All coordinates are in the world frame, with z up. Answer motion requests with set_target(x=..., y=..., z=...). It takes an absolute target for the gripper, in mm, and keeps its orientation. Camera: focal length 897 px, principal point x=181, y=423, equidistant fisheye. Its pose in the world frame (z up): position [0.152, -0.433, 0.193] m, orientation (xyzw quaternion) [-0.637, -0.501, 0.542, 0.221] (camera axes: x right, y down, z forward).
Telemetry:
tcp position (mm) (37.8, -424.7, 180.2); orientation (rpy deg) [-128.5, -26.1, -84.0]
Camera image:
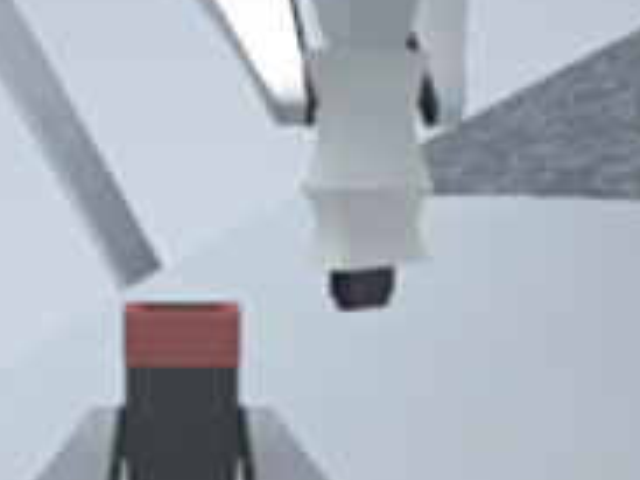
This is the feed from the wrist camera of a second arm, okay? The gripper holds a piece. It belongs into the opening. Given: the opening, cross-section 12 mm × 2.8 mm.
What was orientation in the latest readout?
[-128.5, -26.1, -84.0]
